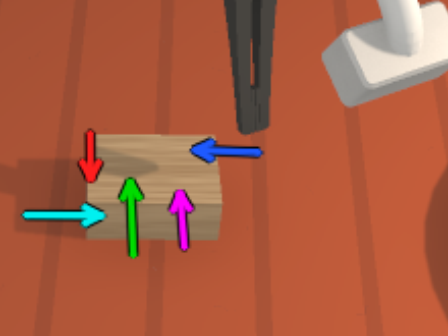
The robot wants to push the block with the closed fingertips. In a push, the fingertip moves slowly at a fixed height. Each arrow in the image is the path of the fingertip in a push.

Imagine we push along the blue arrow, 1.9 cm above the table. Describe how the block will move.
It slides, and turns counterclockwise by about 15° (seen from above).
